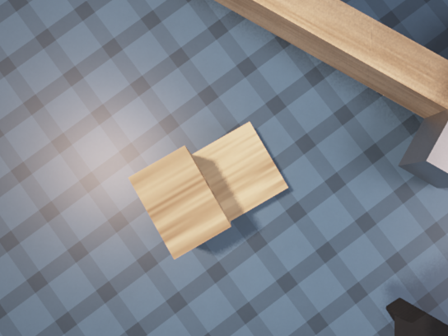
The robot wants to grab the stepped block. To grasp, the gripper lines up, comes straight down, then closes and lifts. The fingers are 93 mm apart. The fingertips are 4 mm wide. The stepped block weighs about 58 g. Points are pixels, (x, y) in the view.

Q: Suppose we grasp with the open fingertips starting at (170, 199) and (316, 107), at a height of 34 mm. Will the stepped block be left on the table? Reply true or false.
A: true
